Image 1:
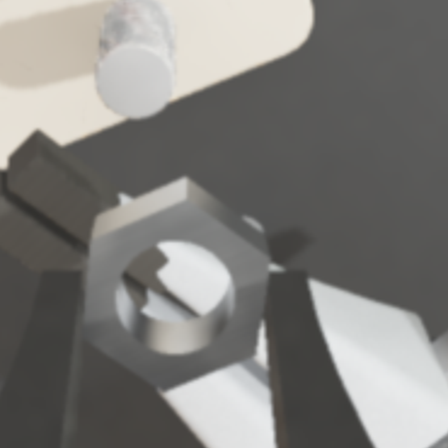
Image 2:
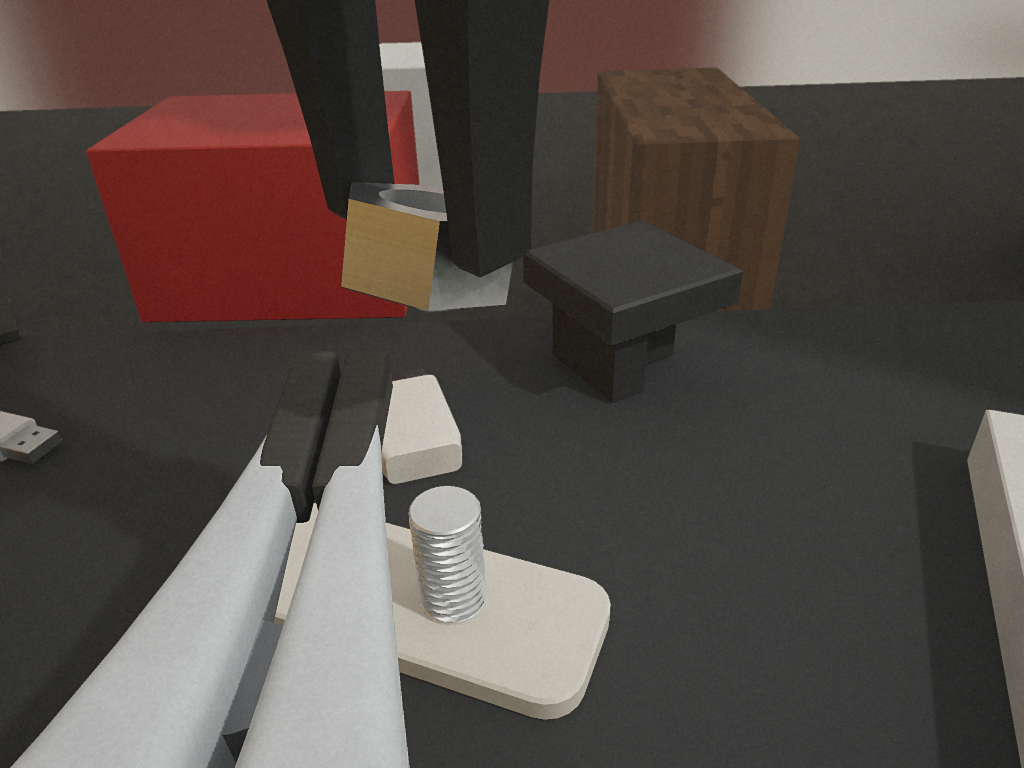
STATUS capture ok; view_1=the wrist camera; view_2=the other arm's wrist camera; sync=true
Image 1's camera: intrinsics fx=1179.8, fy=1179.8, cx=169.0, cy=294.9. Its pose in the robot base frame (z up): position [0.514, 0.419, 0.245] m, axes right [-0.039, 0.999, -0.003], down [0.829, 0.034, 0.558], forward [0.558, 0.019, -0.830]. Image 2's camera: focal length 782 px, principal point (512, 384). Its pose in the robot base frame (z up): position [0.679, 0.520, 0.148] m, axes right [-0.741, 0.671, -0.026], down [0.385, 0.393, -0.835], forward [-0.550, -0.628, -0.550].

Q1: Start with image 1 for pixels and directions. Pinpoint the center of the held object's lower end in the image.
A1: (175, 270)
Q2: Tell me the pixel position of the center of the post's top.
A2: (134, 82)
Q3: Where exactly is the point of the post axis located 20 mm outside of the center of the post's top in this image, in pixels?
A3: (131, 128)
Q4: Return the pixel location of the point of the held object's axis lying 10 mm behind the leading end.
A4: (175, 290)
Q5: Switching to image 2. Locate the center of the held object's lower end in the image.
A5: (422, 284)
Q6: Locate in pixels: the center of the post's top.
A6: (444, 508)
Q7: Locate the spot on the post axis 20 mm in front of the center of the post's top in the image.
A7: (436, 433)
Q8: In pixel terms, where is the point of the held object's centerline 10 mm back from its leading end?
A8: (430, 223)
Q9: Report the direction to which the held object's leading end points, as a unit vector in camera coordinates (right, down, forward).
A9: [-0.16, 0.91, 0.38]
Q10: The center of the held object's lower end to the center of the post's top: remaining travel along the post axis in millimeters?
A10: 57.9 mm
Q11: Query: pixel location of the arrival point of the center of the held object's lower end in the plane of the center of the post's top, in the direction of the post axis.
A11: (447, 539)
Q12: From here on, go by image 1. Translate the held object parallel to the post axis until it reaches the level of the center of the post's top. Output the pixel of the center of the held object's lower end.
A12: (175, 109)
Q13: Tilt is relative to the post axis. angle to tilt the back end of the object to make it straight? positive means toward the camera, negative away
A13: -15.3°
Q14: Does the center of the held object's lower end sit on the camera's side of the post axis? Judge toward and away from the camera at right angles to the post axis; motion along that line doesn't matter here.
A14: No
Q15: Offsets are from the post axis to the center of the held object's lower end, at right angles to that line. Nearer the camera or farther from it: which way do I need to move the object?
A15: Nearer the camera.
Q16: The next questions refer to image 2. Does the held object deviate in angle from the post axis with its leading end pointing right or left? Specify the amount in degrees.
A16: Left, 12.2 deg
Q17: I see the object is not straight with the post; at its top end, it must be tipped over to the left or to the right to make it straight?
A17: It must be tipped to the left.
